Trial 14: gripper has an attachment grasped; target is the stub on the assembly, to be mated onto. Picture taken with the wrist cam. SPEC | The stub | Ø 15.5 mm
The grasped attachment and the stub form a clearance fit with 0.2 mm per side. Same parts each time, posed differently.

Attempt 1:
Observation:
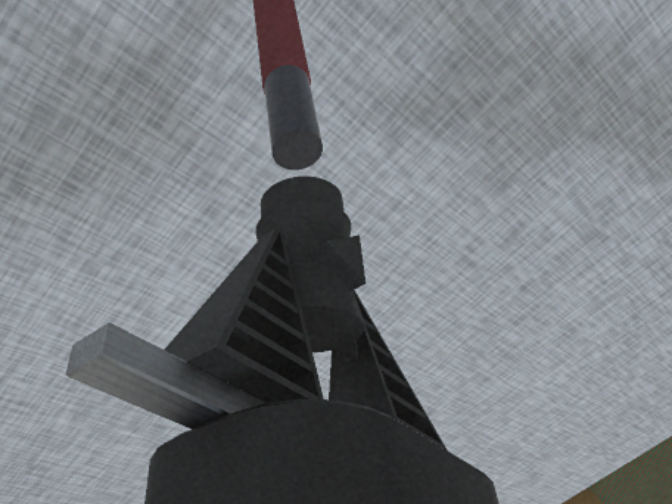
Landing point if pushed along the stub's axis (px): [292, 148]

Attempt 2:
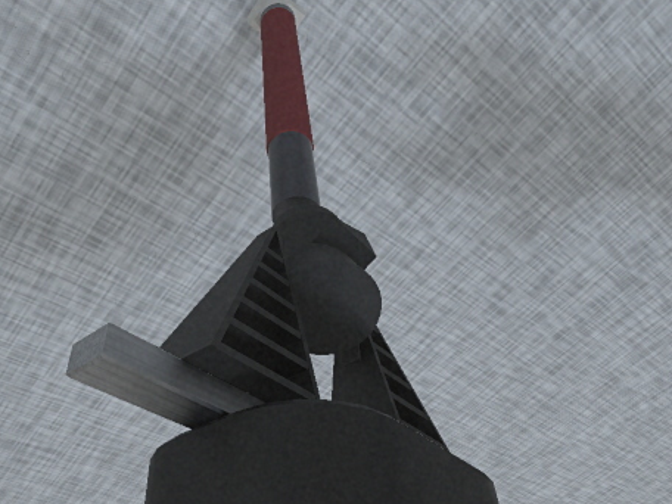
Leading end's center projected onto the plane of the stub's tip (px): [303, 210]

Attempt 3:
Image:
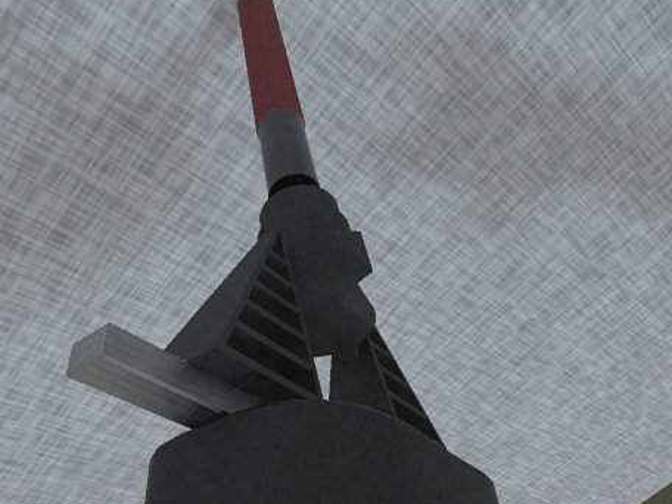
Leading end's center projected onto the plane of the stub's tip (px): [294, 195]

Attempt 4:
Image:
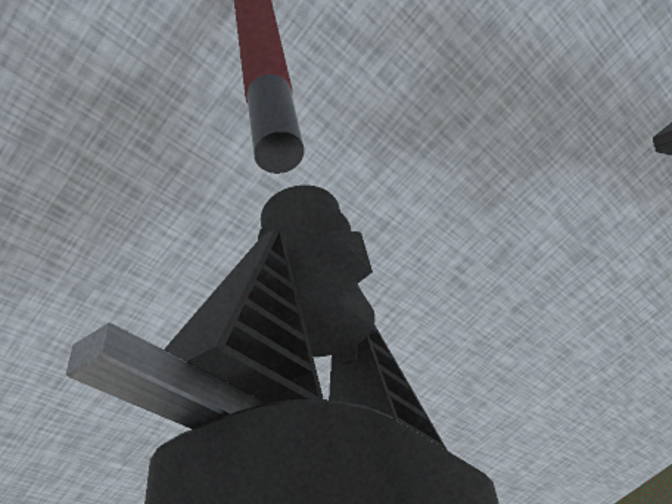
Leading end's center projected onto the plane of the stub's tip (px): [290, 164]

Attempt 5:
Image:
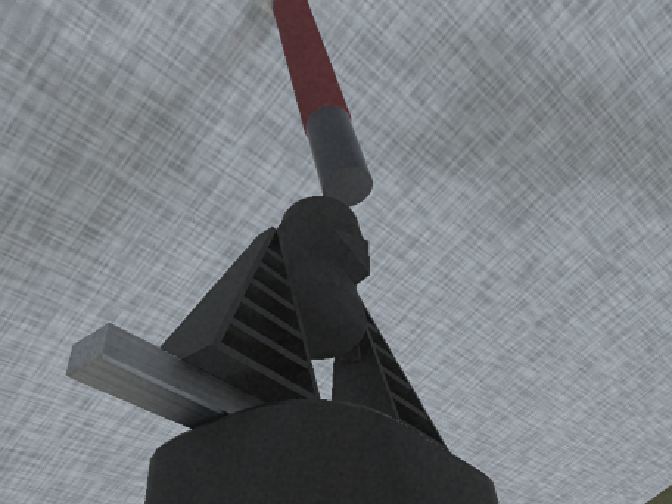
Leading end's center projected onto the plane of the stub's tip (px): [311, 196]

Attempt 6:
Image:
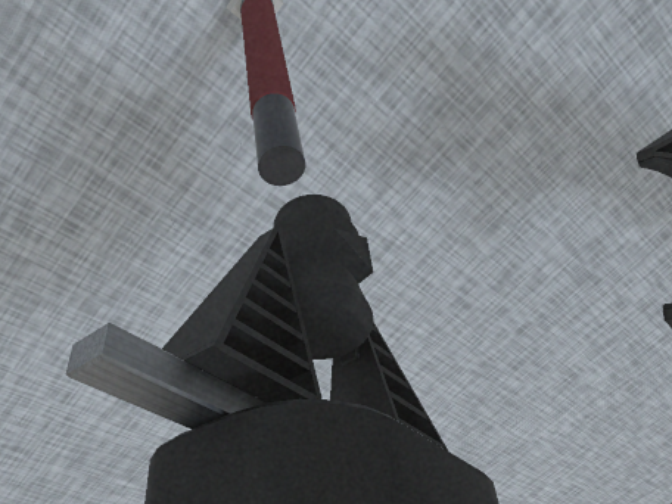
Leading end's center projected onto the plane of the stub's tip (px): [300, 168]

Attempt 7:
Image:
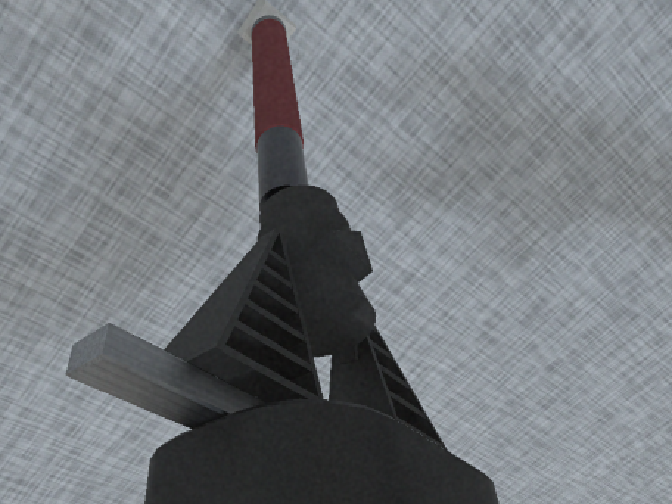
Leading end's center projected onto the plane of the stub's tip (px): [296, 198]

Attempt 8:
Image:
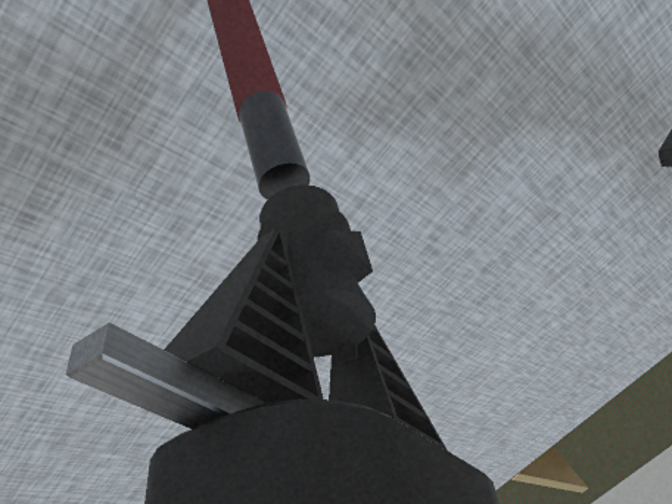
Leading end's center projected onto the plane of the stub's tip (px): [289, 186]
